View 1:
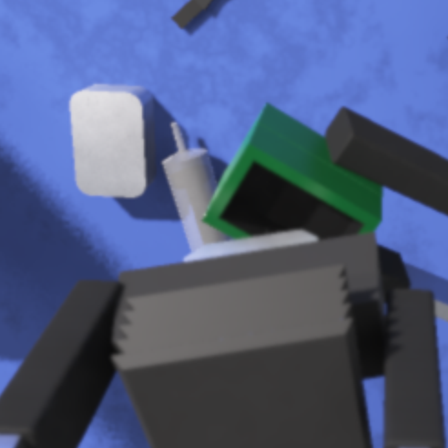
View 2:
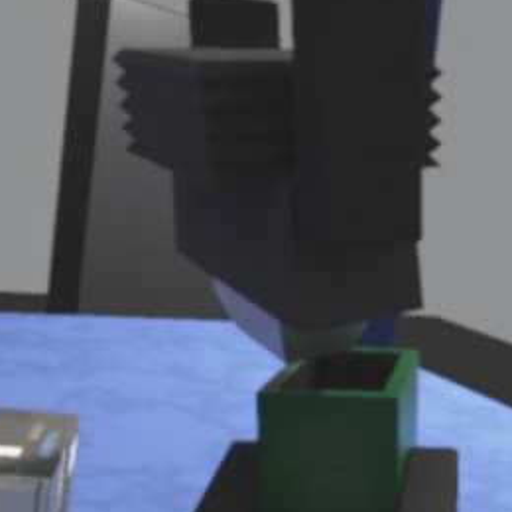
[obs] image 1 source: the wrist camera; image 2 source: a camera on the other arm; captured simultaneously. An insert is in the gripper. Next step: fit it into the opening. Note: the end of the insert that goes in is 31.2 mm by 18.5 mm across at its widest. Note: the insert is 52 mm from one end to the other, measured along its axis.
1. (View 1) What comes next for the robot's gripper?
Swing the insert's tail end 9° to the left and 3° nearer to the camera, pivoting on its tip. Roll it 39° clockwise, as seen from its tail end. Move the insert 5.2 mm to the right and 10.1 mm nearer to the camera. Then push it straight in.
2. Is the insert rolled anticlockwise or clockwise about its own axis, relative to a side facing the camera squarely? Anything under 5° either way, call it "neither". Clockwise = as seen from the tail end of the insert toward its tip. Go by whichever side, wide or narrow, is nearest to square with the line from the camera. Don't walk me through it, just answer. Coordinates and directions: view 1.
Anticlockwise
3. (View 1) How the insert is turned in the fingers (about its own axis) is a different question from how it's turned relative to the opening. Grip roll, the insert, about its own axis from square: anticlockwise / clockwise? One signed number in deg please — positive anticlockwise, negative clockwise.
7
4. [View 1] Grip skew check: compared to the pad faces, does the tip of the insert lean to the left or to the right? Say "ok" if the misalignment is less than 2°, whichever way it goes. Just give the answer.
Left
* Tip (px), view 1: (258, 260)
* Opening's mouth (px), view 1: (291, 221)
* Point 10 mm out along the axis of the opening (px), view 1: (286, 241)
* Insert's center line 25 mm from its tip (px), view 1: (257, 327)
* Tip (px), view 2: (292, 337)
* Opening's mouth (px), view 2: (346, 368)
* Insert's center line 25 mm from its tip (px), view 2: (283, 212)
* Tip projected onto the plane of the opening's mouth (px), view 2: (293, 363)
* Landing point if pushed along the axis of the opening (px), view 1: (262, 248)
